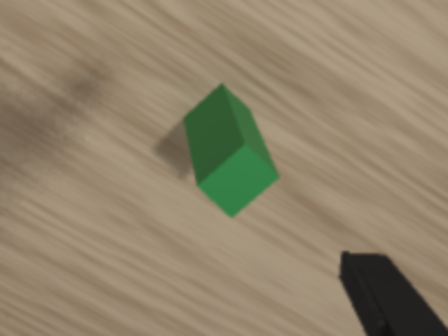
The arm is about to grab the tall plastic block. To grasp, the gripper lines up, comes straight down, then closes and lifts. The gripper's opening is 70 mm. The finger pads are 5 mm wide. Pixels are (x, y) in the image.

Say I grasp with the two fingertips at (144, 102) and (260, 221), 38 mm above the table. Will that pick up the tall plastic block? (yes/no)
yes
